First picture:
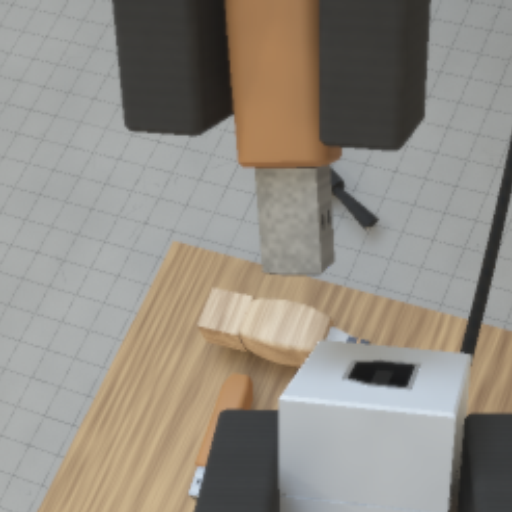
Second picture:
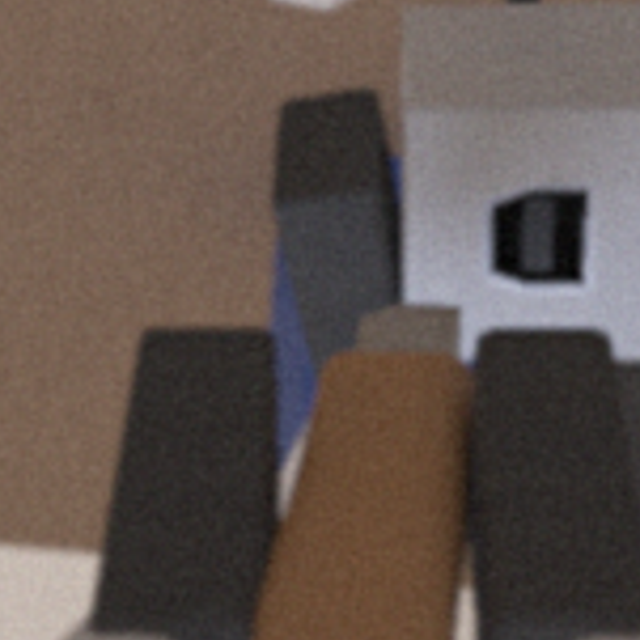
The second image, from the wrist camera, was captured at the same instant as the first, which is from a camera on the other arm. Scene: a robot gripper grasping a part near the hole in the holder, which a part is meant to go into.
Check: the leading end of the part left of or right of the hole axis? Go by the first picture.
Left
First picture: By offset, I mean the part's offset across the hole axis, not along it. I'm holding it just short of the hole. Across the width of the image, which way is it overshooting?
To the left.
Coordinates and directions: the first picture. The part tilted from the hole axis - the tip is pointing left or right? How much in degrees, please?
Right, 4°
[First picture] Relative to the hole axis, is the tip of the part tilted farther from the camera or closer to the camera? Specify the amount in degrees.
Closer, 5°
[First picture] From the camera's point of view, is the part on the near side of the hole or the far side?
The near side.
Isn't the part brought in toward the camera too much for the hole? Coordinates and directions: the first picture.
Yes
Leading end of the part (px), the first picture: [298, 269]
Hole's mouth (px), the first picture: [381, 373]
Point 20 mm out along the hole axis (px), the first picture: [388, 211]
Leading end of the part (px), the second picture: [412, 352]
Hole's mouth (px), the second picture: [538, 238]
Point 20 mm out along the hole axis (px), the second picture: [555, 358]
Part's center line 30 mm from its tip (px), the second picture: [376, 550]
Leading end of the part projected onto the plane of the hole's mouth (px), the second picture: [410, 275]
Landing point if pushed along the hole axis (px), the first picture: [298, 374]
